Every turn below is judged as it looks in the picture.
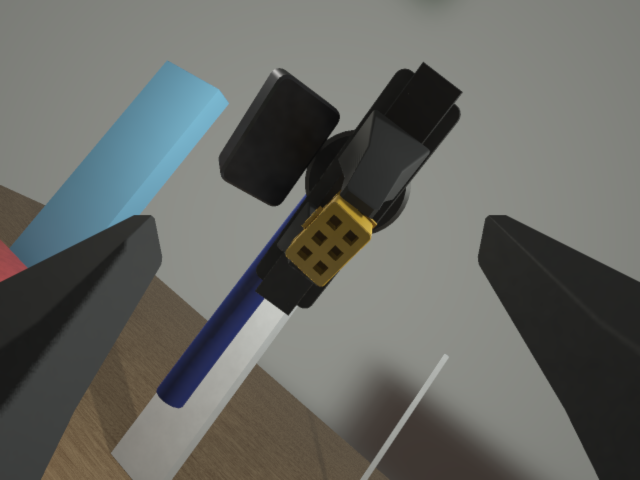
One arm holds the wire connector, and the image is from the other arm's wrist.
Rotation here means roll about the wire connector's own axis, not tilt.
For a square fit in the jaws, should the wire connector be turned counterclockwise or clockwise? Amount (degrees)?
7 degrees counterclockwise
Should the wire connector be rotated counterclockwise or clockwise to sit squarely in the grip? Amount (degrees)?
7 degrees counterclockwise
